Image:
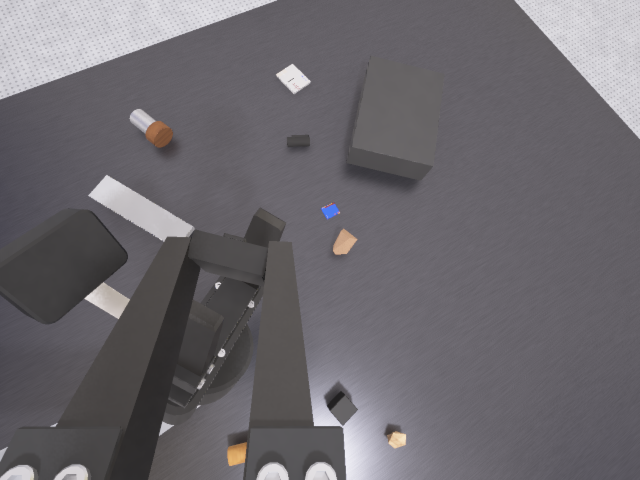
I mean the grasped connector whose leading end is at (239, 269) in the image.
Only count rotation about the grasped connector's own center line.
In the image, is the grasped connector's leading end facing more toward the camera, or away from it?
away
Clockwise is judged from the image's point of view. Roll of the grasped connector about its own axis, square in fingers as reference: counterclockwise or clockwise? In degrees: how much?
12 degrees clockwise
